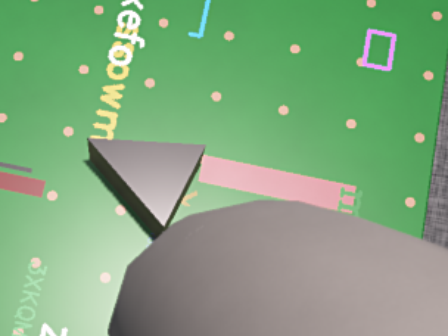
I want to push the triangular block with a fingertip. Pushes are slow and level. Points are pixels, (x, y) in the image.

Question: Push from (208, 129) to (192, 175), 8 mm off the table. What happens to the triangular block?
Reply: It slides, and turns clockwise by about 30° (seen from above).
